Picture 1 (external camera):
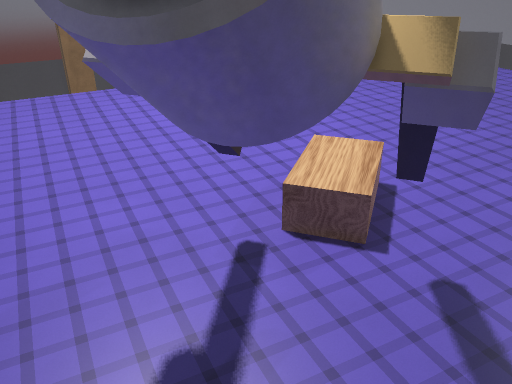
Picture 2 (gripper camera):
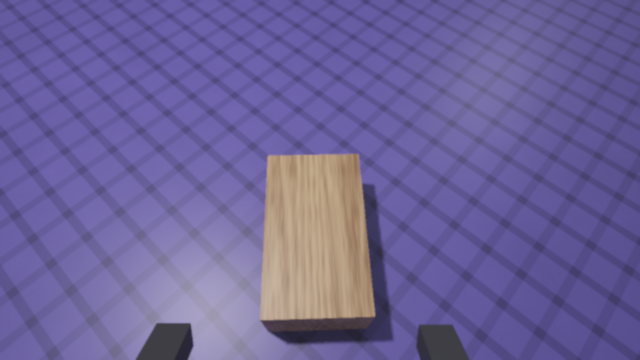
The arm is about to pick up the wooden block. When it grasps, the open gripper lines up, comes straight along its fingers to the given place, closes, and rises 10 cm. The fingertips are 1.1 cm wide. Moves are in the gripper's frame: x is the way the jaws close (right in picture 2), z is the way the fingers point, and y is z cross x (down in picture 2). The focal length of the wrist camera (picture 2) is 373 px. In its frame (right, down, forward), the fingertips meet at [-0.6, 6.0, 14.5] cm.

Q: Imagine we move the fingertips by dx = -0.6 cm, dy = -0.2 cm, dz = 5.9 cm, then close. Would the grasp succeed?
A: Yes.
